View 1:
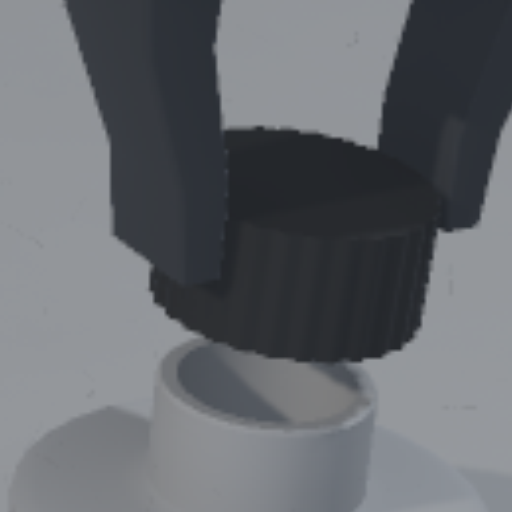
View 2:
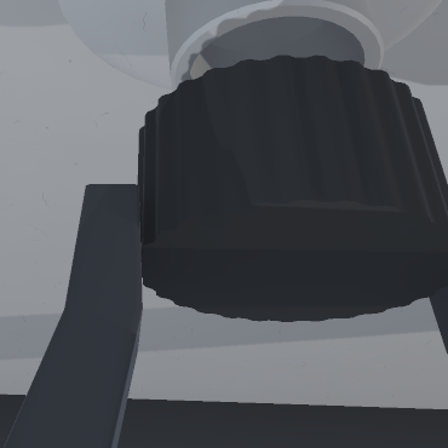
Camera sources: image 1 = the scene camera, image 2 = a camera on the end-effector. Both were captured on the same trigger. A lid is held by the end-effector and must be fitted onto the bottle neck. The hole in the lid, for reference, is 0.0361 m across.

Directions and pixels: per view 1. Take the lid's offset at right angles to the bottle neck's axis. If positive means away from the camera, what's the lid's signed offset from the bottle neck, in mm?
+1.3 mm
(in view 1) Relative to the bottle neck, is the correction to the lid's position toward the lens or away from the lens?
Toward the lens
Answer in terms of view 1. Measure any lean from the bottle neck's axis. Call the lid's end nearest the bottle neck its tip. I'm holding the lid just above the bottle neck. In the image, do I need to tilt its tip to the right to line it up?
Yes
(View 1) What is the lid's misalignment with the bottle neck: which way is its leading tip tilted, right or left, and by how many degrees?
Left, 2 degrees
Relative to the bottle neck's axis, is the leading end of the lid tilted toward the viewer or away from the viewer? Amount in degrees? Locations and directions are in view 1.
toward, 2°
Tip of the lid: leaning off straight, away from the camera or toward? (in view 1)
Toward
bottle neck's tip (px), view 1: (267, 379)
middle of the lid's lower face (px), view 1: (285, 302)
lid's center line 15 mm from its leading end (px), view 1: (299, 211)
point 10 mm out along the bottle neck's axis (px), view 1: (274, 320)
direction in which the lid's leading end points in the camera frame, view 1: [-0.18, 0.85, 0.50]
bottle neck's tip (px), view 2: (275, 74)
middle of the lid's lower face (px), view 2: (276, 141)
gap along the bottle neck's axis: 12.6 mm
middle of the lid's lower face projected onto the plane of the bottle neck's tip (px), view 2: (263, 74)
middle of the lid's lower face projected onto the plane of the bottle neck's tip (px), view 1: (276, 377)
